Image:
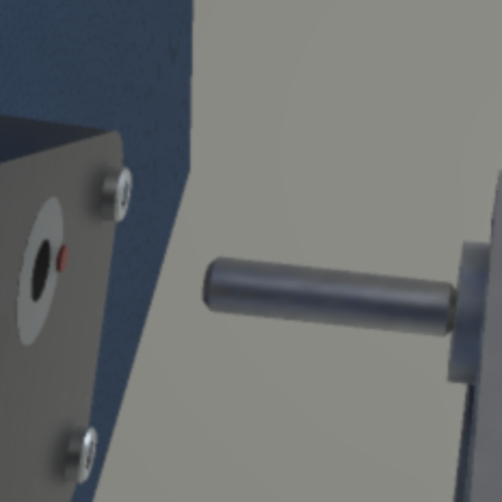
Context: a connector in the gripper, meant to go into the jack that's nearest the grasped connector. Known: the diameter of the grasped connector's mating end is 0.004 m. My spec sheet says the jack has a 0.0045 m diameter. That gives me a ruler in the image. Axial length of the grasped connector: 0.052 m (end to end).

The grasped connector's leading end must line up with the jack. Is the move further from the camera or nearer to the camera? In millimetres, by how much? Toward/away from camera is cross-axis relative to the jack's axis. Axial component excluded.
0 mm
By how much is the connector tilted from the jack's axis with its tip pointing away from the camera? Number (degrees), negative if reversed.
+4.6
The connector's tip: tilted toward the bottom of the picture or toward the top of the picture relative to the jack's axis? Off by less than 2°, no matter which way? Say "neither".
neither
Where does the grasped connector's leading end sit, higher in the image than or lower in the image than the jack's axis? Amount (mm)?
1 mm higher
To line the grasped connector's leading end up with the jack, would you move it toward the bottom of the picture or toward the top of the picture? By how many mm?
1 mm down
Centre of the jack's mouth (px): (40, 270)
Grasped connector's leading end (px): (207, 283)
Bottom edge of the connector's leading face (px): (204, 302)
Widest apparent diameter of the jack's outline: 65 px
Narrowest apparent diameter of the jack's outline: 16 px
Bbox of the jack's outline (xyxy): [30, 238, 49, 302]
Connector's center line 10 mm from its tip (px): (346, 298)
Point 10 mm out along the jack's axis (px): (185, 288)
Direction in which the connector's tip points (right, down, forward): [-0.99, -0.12, -0.07]
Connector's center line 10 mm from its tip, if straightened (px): (346, 300)
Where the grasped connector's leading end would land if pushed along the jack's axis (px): (42, 262)
